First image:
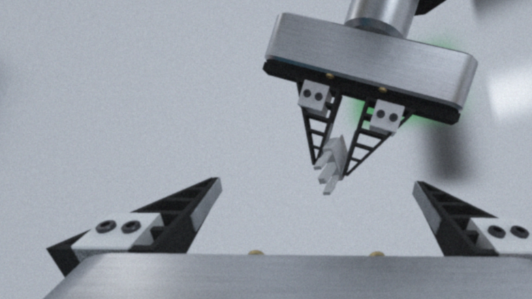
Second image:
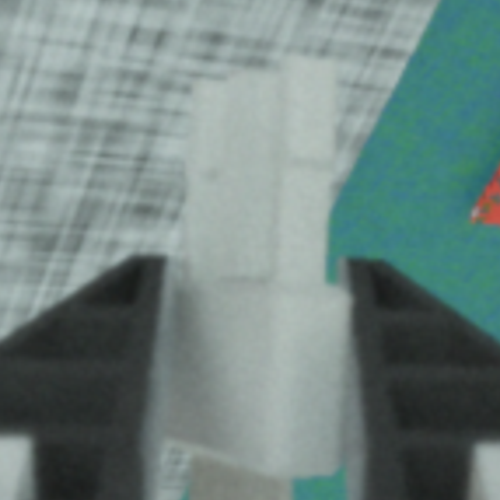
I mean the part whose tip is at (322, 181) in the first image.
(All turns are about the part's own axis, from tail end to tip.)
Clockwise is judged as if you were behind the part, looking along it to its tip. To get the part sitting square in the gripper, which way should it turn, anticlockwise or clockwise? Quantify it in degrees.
29 deg anticlockwise

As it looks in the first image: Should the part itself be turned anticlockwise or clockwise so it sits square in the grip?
Clockwise

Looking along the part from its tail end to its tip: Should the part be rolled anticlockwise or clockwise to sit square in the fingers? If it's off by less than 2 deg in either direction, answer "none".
Anticlockwise

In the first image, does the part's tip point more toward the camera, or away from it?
Toward

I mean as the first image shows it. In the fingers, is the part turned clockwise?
No
